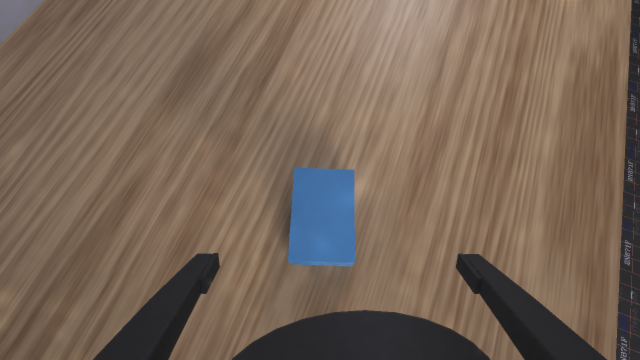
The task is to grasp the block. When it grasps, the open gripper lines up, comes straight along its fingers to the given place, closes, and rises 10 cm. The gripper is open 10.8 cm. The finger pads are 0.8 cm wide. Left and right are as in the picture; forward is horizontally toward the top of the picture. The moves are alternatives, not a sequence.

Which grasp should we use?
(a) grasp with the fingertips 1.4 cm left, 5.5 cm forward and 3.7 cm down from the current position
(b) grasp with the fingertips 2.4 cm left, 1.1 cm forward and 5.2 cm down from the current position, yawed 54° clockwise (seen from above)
(a)

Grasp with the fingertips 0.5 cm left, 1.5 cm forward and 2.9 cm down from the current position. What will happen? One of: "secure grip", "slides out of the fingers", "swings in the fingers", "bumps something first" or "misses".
misses
